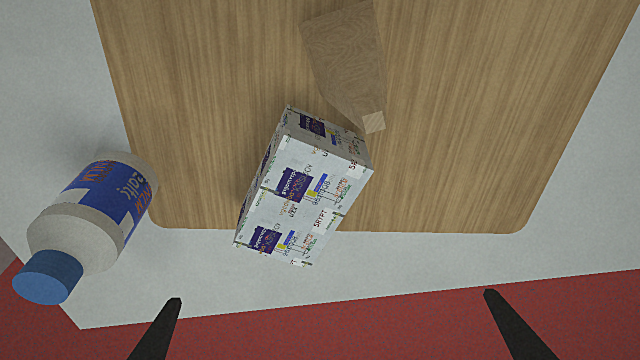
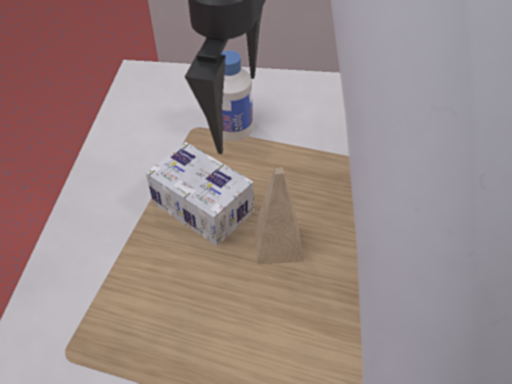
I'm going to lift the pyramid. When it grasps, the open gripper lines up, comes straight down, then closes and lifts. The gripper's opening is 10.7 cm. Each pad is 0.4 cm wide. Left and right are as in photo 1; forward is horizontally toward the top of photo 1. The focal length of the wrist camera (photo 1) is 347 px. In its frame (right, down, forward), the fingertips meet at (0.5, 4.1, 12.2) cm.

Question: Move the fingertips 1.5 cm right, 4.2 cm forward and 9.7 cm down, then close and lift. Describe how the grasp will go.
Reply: It's held firmly, and lifts cleanly.
